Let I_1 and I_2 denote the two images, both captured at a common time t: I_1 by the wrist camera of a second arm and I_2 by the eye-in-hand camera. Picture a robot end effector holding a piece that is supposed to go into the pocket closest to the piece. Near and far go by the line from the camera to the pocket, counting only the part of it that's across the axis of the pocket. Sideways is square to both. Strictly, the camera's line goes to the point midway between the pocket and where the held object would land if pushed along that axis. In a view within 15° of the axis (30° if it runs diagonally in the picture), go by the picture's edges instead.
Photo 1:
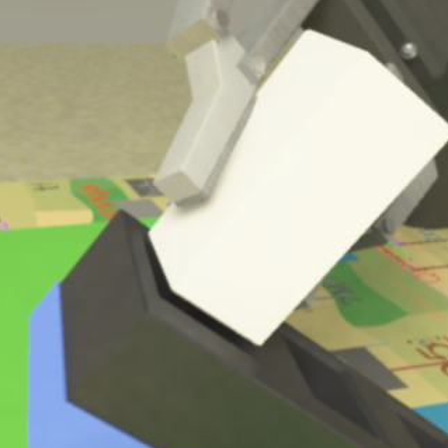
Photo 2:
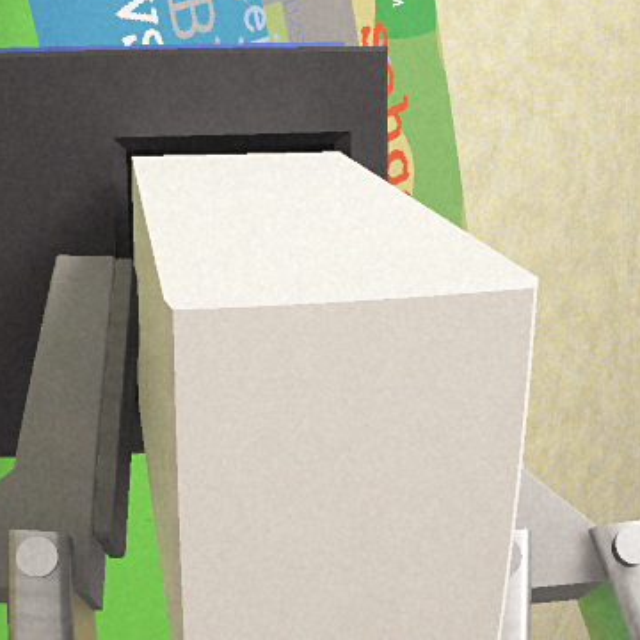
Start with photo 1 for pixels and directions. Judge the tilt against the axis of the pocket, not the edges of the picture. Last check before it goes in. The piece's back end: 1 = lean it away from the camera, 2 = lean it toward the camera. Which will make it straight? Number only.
2
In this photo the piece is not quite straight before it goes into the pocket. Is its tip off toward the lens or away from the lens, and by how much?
Toward the lens, 2°
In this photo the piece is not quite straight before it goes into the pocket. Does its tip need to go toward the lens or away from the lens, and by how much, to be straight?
Away from the lens, 2°
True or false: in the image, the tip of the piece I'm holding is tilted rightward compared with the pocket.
True
